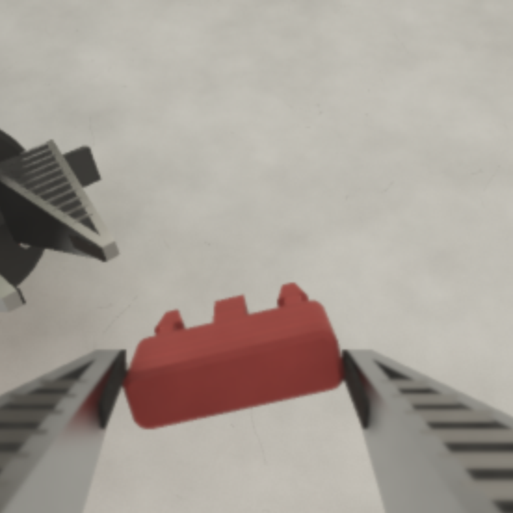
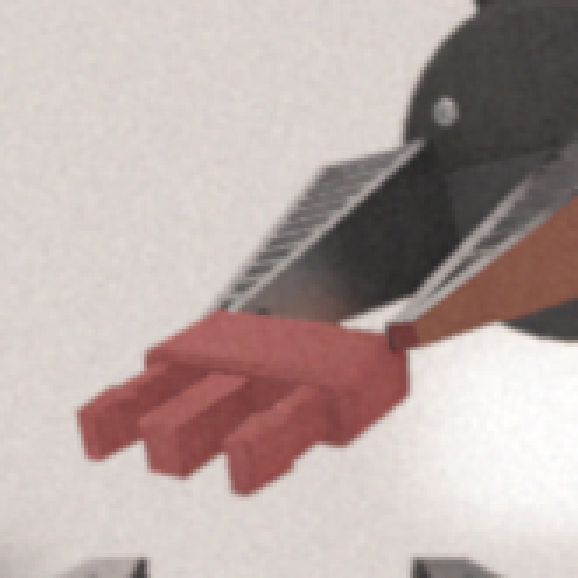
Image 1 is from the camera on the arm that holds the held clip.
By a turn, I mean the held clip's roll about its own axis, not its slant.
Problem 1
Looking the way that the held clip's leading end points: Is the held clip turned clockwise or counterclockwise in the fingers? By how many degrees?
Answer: Counterclockwise, 14°
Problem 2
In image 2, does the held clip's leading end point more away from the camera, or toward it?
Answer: Toward
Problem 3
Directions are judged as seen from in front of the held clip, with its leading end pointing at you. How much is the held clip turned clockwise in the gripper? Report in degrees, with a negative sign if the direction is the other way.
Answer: 14
